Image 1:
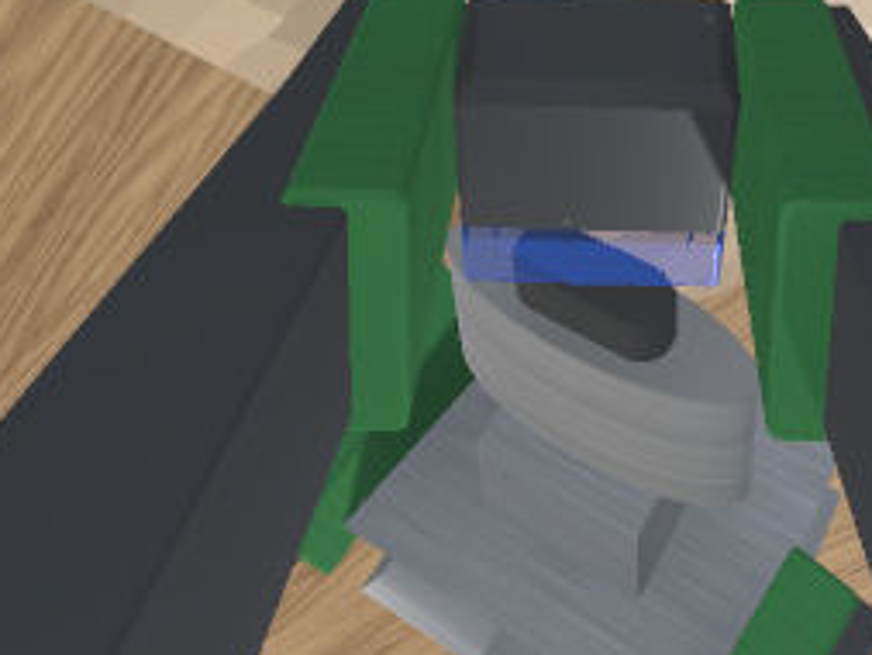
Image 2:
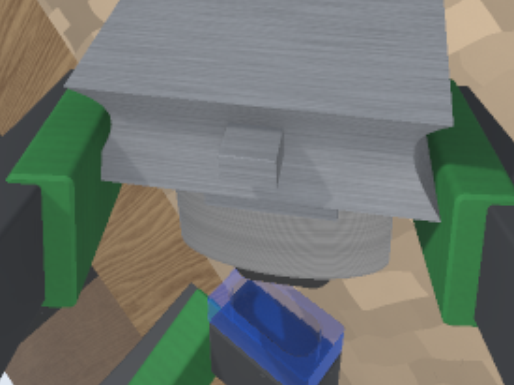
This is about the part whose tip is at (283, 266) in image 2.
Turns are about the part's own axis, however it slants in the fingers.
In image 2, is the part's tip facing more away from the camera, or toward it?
Away
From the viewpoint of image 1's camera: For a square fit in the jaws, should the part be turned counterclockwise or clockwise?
Clockwise
